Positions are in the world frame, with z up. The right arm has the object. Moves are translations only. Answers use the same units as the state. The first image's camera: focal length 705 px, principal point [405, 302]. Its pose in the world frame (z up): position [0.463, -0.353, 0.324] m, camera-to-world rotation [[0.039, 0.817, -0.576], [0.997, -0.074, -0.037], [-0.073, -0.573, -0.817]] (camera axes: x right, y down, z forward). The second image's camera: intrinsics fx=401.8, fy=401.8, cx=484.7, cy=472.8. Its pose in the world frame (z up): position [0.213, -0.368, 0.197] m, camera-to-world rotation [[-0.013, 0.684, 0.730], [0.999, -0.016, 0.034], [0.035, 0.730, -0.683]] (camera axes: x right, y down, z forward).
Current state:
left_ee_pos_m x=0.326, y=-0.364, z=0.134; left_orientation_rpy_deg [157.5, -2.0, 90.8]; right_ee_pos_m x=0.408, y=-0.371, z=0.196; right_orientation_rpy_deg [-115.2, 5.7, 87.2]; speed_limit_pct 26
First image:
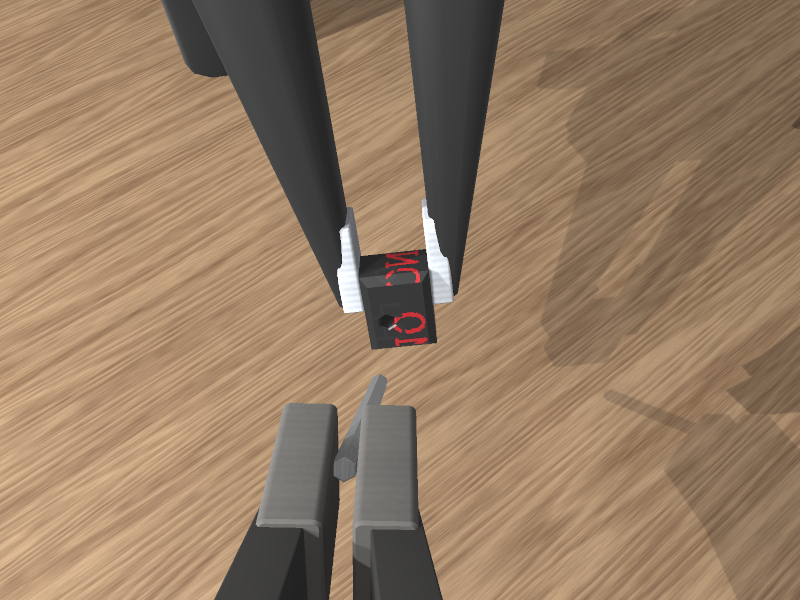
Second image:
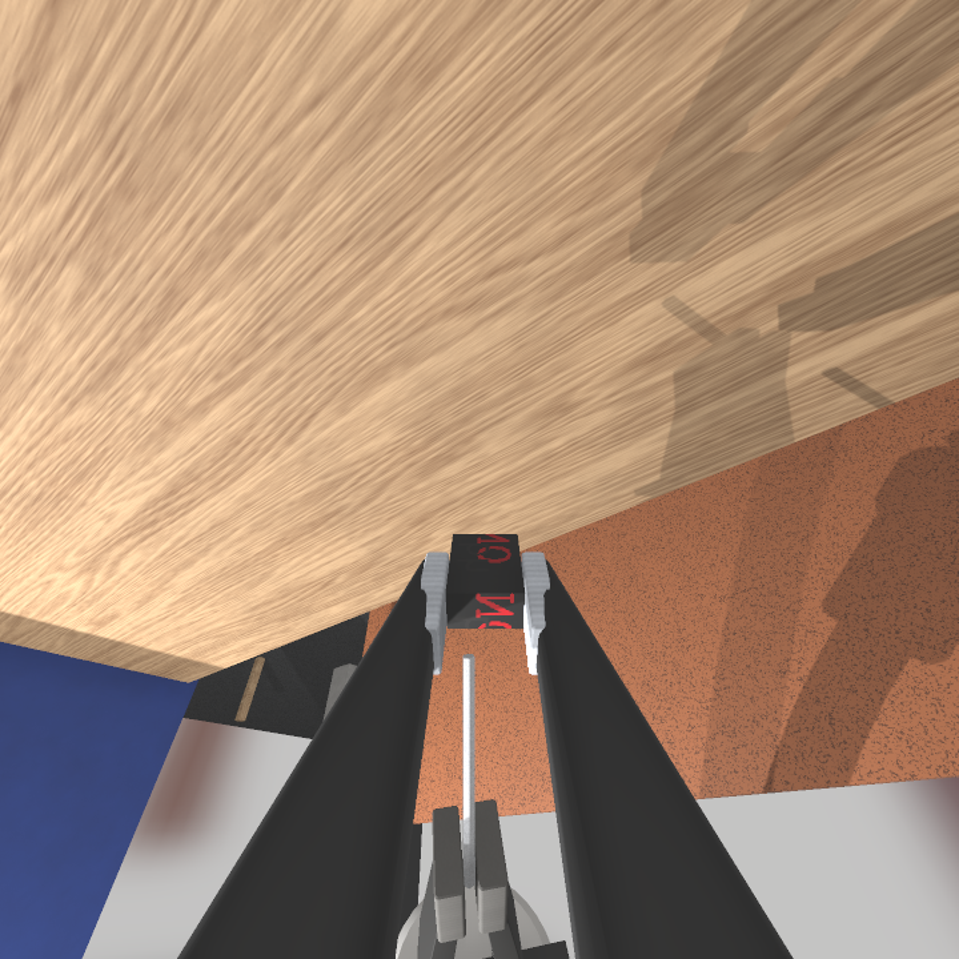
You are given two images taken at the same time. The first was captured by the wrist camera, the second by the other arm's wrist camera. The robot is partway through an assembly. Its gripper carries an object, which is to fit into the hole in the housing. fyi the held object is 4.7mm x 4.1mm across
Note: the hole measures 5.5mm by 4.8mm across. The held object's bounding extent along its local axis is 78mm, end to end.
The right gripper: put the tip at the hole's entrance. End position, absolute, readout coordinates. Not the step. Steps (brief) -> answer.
Now at x=0.408, y=-0.371, z=0.196
Move by x=-0.027, y=0.002, z=-0.010
x: 0.408 - 0.027 = 0.381
y: -0.371 + 0.002 = -0.369
z: 0.196 - 0.010 = 0.186
=> x=0.381, y=-0.369, z=0.186
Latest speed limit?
26%
